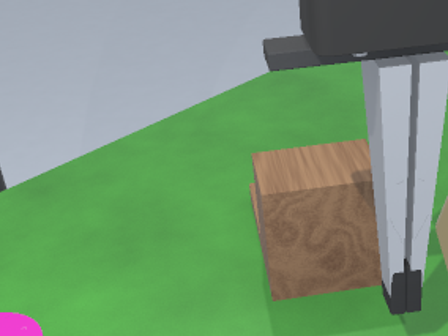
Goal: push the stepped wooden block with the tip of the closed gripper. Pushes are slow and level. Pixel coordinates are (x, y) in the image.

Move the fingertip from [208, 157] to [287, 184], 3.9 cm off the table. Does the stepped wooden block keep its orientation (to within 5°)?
No
